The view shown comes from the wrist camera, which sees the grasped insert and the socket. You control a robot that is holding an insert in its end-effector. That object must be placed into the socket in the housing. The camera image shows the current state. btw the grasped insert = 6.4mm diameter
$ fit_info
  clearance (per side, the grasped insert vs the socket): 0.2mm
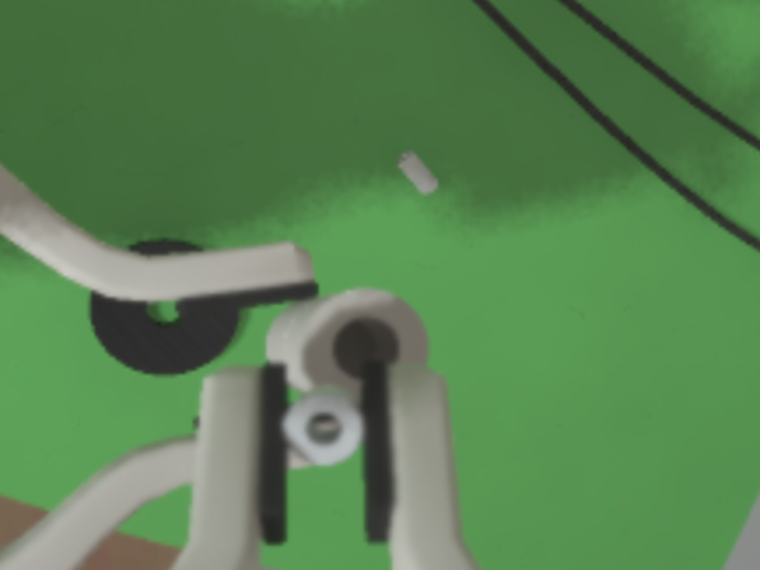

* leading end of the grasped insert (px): (327, 416)
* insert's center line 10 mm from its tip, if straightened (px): (348, 424)
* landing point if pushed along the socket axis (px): (323, 414)
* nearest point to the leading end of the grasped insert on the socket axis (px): (371, 348)

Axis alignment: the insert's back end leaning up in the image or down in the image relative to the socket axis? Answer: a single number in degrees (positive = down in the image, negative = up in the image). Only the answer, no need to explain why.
0

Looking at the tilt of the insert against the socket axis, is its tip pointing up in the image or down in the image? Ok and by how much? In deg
0°

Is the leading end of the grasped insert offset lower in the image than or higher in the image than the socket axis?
lower

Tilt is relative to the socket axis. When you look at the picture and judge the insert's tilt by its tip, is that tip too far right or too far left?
The tip is too far right.

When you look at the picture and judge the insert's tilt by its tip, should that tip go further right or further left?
The tip should go further left.
